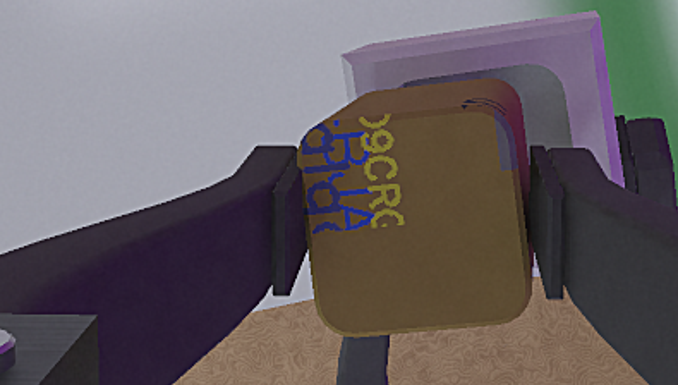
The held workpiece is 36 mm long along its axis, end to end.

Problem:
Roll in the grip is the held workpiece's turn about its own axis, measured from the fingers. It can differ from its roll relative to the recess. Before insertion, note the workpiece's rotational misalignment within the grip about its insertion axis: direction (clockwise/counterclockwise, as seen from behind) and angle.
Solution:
Counterclockwise, 7.4°
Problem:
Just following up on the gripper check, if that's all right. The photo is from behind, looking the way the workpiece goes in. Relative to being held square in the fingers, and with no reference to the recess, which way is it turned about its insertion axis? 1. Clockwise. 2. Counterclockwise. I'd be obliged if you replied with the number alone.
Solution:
2
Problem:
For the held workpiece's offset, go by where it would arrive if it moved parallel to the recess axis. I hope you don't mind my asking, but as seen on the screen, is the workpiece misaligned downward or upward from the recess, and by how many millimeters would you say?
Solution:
Downward, 1.1 mm
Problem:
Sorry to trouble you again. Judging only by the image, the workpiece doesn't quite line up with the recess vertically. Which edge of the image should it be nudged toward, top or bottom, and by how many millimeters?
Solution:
Top, 1.1 mm
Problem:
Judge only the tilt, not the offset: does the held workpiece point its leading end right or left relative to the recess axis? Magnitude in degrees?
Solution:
0.9° left
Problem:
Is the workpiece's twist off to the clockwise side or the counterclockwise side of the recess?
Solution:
clockwise
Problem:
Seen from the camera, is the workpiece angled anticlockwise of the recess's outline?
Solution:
No
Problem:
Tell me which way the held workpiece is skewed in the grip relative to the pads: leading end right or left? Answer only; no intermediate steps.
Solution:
Right
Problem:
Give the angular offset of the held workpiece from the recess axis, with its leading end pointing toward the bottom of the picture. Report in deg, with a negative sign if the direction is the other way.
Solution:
0.2
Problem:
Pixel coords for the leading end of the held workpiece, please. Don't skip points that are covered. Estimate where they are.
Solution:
(441, 171)
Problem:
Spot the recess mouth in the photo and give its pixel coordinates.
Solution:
(483, 161)
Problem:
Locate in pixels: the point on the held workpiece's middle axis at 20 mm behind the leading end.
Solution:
(427, 197)
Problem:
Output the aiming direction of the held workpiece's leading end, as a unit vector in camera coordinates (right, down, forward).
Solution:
[0.11, -0.04, 0.99]
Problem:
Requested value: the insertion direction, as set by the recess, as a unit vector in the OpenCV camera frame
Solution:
[0.13, -0.04, 0.99]
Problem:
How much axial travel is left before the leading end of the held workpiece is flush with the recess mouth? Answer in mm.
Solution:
Hard to tell when looking along the axis: roughly 0 to 17 mm. A side view would help.
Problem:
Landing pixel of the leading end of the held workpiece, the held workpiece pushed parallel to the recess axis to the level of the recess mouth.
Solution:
(443, 167)
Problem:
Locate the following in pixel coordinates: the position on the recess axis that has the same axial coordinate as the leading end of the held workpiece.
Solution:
(481, 164)
